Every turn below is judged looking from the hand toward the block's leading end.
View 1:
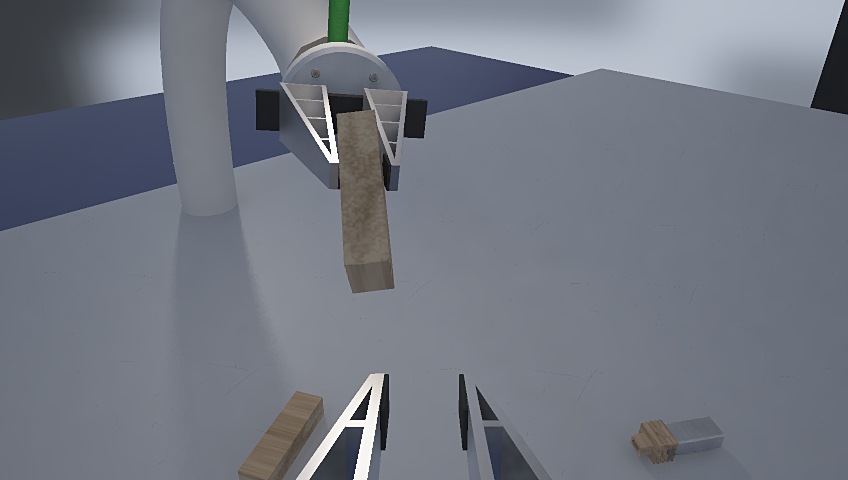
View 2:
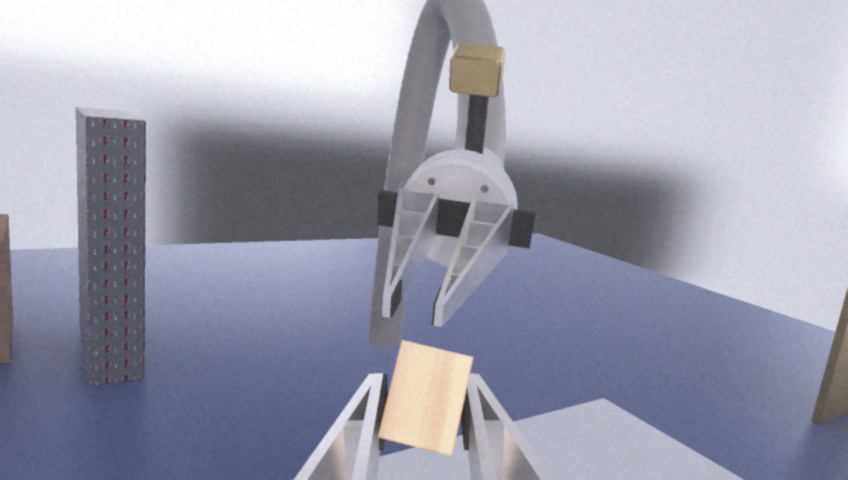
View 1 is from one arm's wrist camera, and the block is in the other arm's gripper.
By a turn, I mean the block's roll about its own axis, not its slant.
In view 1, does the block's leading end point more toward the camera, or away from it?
toward

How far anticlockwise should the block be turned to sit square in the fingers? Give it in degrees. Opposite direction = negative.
14

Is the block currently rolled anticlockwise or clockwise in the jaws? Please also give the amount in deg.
14 degrees clockwise
